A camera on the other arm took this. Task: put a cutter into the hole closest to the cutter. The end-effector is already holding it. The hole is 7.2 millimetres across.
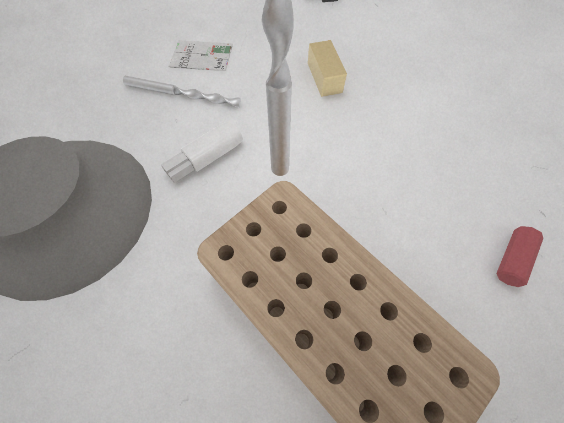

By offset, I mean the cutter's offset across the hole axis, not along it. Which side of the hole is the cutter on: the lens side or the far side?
the lens side
